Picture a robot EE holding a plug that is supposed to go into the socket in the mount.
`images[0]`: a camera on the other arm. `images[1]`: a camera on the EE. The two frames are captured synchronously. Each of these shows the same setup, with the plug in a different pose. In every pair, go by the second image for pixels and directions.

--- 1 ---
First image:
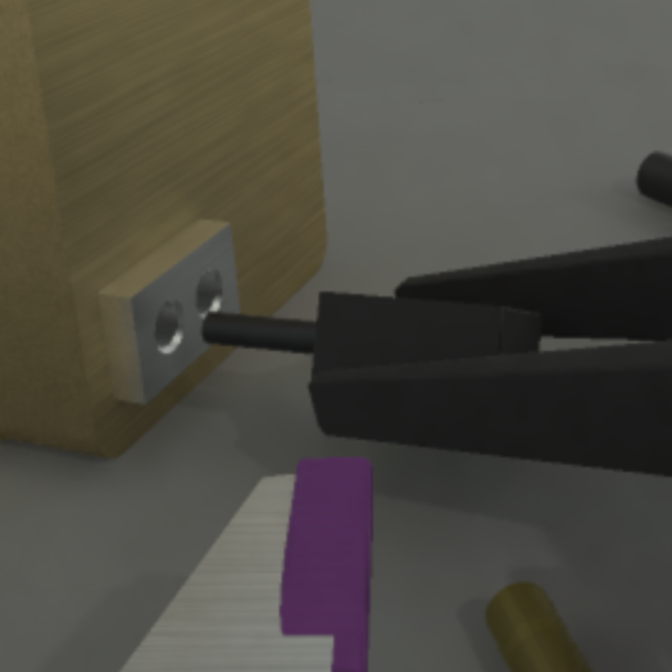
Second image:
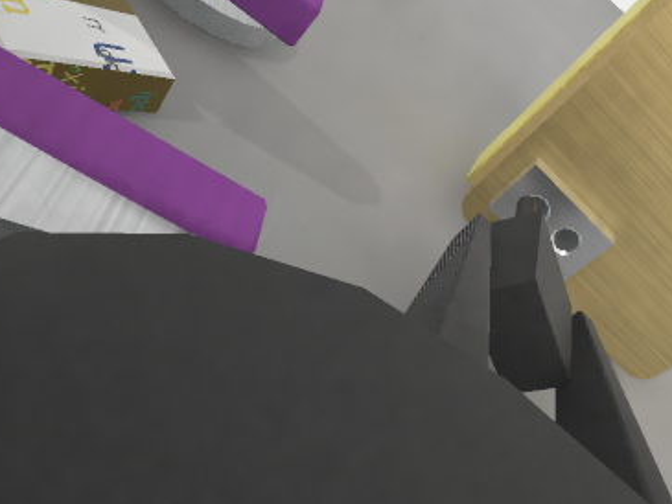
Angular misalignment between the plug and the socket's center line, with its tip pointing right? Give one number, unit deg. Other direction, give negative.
-3.4
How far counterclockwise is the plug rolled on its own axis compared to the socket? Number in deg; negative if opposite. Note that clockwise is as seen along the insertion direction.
-28.0
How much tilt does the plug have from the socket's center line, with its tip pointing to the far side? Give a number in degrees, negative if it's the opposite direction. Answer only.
-1.1
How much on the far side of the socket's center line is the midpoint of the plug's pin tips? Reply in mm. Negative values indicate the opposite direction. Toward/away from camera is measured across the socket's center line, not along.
-3.9
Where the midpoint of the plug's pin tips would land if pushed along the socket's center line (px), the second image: (538, 209)
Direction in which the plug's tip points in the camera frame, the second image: [0.14, -0.56, 0.82]

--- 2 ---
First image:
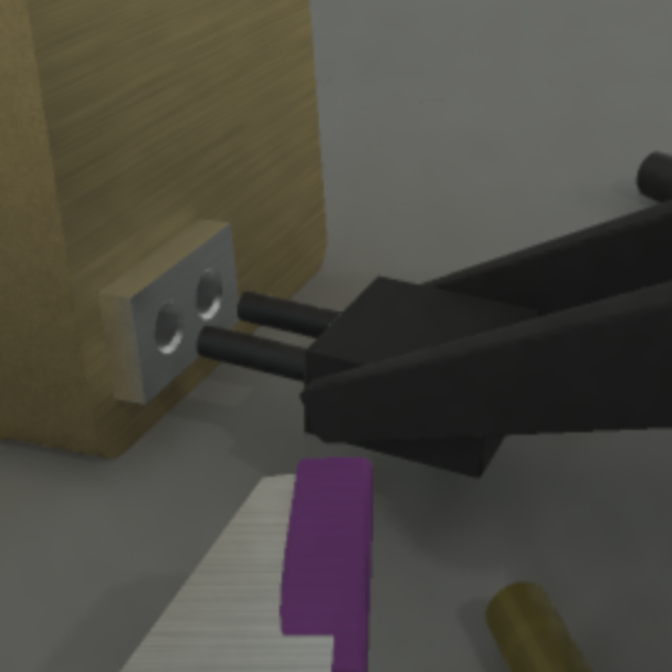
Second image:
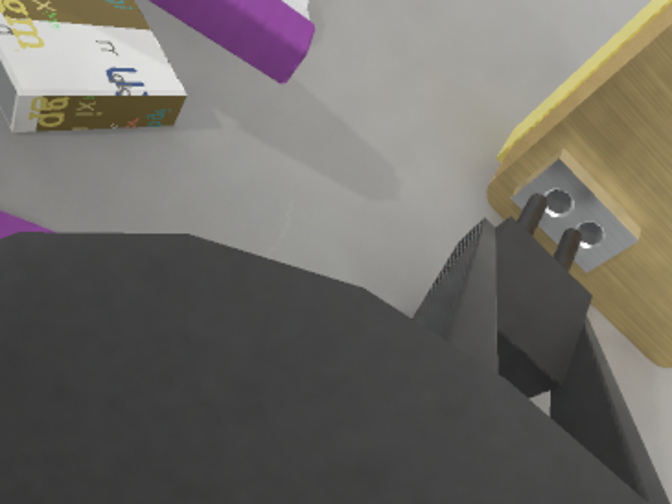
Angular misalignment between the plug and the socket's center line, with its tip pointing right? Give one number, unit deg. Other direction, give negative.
2.8
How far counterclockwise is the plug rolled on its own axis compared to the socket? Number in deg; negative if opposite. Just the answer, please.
0.0
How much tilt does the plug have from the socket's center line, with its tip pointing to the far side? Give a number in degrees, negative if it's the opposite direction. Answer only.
-4.2
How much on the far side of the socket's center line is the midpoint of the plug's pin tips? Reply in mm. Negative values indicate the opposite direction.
-4.8
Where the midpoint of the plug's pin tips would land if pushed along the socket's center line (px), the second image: (563, 198)
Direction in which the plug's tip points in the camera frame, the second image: [0.36, -0.65, 0.67]

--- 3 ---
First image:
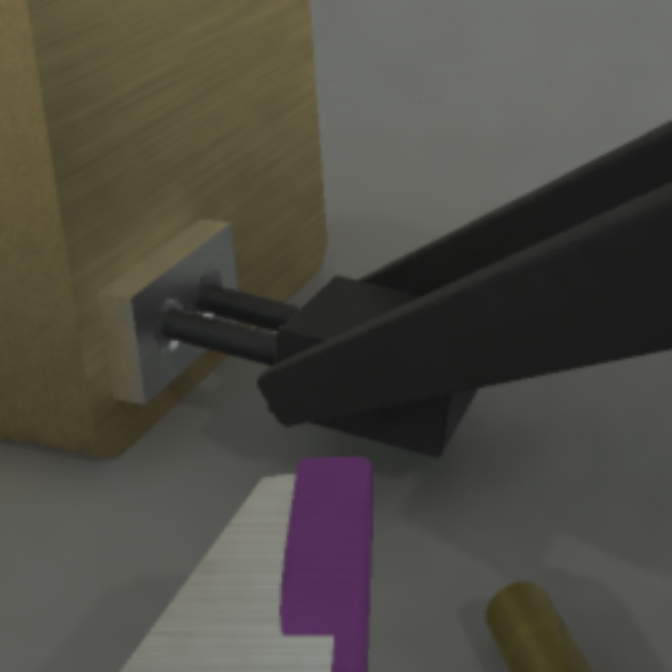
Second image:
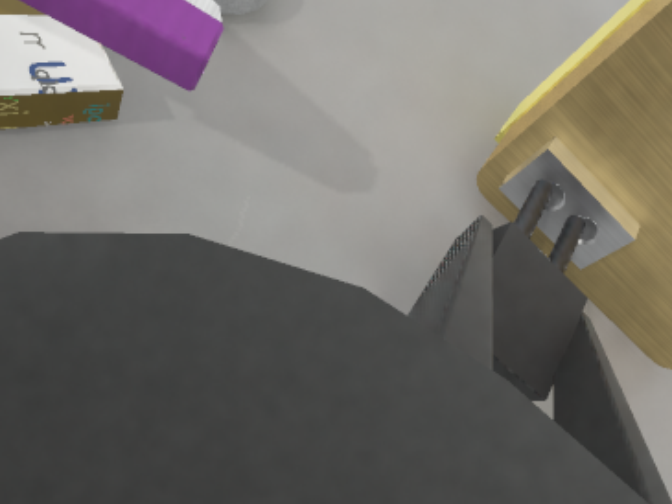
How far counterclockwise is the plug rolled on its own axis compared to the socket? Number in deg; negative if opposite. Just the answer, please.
-7.3
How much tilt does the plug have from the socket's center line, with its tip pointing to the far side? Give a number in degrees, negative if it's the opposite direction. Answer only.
-10.9
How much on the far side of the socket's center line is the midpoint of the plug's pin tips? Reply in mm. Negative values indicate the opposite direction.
-2.6
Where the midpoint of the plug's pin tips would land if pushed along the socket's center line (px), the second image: (561, 202)
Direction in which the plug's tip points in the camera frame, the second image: [0.41, -0.77, 0.49]
